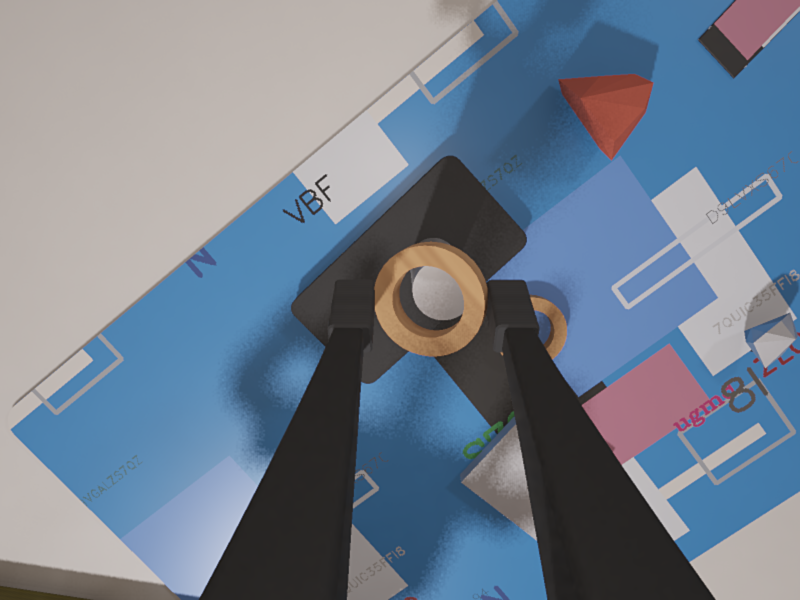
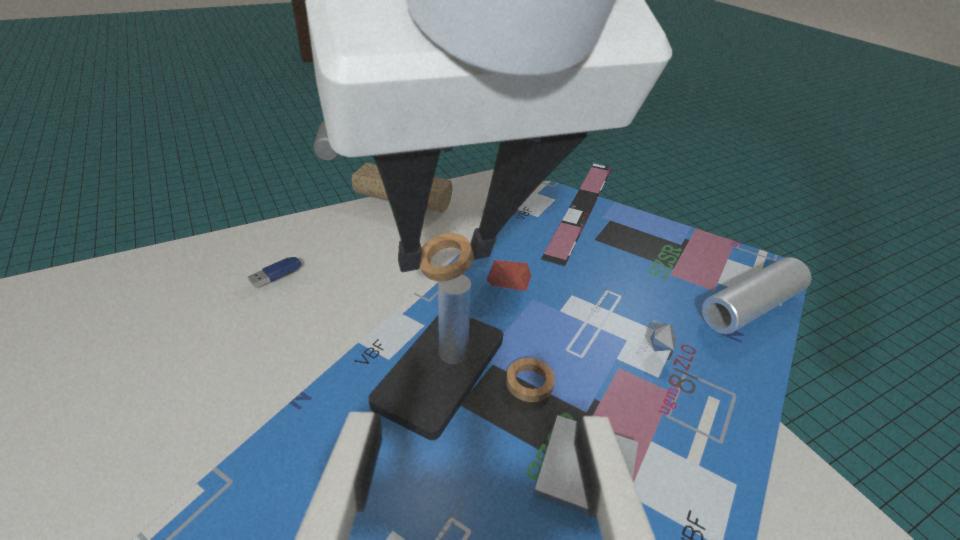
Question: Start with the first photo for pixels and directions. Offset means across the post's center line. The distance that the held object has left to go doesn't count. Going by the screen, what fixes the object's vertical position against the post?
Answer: Bring it lower
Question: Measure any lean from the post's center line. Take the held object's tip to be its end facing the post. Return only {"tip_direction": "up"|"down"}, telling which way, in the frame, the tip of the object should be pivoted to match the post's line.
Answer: {"tip_direction": "down"}
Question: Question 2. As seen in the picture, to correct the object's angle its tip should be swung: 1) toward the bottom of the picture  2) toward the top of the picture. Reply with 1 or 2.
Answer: 1
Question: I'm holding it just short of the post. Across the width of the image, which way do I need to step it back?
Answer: To the right.
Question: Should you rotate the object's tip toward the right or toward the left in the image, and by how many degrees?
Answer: Toward the left, 17.7°
